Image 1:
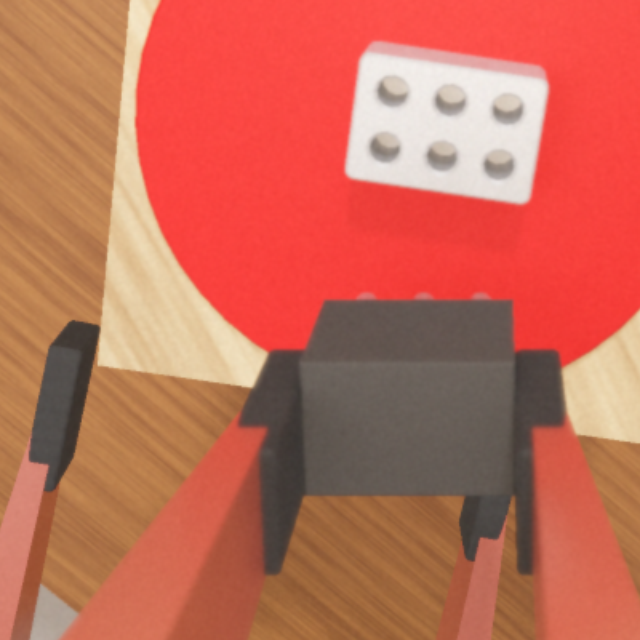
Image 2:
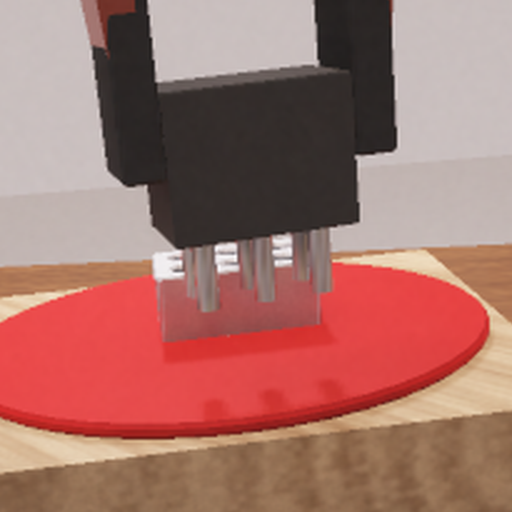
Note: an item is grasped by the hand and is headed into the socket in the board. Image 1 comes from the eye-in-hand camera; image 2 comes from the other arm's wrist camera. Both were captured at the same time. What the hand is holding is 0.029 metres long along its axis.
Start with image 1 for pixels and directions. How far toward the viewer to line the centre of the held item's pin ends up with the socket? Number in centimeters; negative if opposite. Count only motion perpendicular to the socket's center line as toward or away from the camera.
2.9

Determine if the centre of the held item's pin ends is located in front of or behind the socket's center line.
behind

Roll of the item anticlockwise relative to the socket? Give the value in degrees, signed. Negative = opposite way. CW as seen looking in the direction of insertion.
9

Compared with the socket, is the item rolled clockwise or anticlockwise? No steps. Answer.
anticlockwise

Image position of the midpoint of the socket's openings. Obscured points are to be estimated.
(445, 130)

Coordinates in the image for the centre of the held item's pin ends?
(424, 329)

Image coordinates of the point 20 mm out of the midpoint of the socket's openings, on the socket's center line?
(438, 169)

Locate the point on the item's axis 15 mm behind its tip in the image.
(416, 376)

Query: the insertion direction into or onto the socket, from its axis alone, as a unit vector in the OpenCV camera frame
[0.00, -0.21, 0.98]

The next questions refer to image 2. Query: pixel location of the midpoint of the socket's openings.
(231, 256)

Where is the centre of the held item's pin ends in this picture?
(258, 292)

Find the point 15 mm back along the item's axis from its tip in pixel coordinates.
(249, 185)

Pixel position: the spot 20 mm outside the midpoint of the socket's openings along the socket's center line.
(220, 133)

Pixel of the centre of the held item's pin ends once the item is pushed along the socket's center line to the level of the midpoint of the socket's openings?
(259, 301)

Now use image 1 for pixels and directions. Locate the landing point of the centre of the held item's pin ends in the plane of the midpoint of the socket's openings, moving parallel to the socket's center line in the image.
(424, 326)

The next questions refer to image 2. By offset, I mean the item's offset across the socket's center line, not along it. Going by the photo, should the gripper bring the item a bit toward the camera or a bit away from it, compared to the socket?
A bit away from the camera, 29 mm.

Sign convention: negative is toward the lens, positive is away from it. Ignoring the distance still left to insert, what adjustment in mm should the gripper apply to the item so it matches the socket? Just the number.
29
